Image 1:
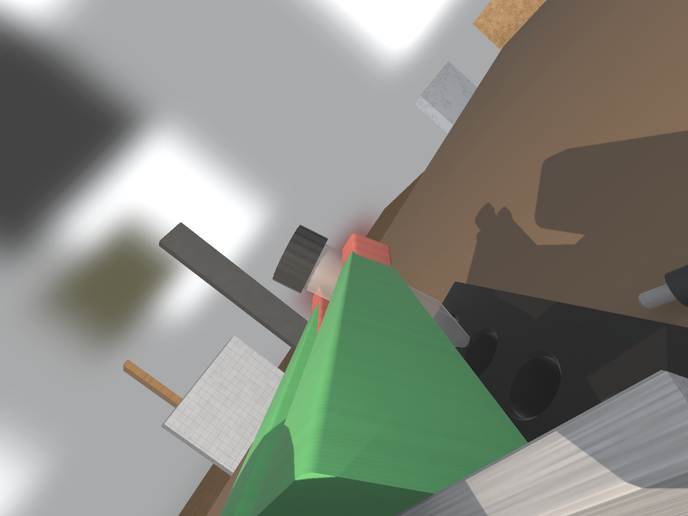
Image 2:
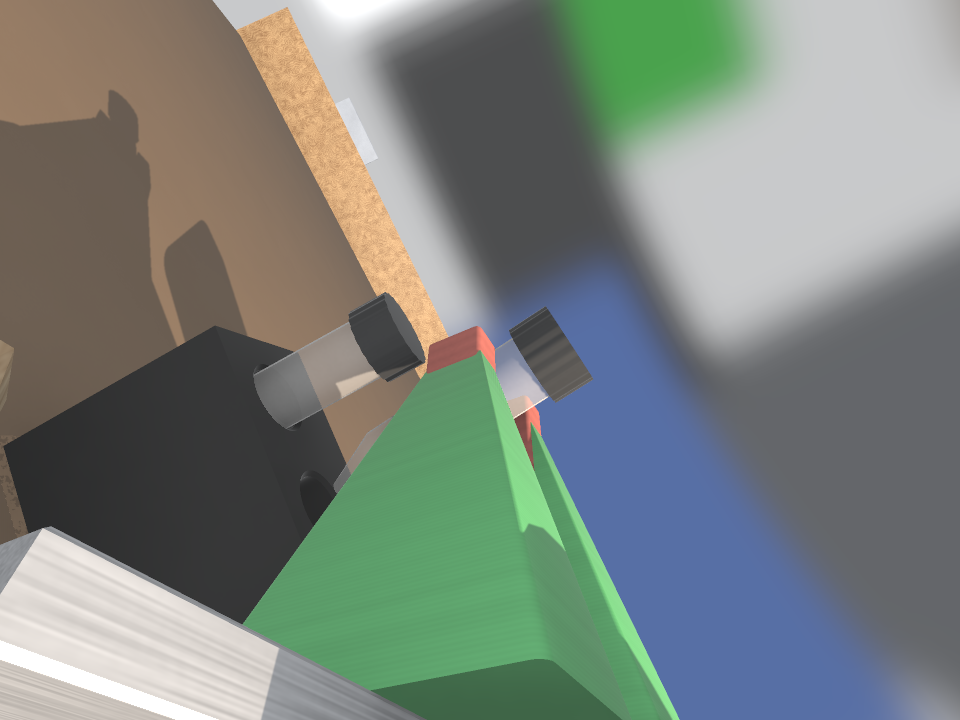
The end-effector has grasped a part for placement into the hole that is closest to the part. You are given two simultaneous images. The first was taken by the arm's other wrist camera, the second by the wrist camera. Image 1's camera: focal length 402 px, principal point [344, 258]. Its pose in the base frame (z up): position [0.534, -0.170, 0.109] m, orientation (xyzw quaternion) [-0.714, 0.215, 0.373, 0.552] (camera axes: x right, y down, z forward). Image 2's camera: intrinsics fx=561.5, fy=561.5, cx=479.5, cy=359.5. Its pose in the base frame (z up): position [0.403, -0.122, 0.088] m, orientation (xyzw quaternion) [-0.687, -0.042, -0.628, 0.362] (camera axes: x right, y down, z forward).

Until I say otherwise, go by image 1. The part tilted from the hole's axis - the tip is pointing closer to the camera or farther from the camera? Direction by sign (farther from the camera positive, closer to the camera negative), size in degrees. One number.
-4
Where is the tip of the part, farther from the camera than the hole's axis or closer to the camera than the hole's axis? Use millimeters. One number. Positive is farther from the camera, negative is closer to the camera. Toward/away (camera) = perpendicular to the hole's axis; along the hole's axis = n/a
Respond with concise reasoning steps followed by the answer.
Image 1: tip at [466, 341], hole at [477, 353]
Image 2: tip at [338, 490], hole at [324, 506]
Let g be the gap along the axis, d the offset away from image 1's camera, and s the offset downward in image 1
s ≈ -1.4 mm
In image 1 it looks 3.9 mm out along the axis: 0.87 g + 0.48 d = 3.9
In image 2 it looks -1.5 mm across the axis (down is positive): -0.99 d - 0.13 s = -1.5
Solving: g = 3.5 mm, d = 1.7 mm
=> 1.7
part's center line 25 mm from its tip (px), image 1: [386, 301]
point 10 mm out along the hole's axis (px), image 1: [446, 336]
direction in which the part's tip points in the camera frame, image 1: [0.89, 0.45, 0.05]
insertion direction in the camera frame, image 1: [0.85, 0.51, 0.12]
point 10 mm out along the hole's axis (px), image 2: [366, 483]
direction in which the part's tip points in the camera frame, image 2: [-0.83, 0.54, 0.14]
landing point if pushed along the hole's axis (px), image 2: [324, 497]
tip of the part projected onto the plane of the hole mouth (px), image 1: [476, 347]
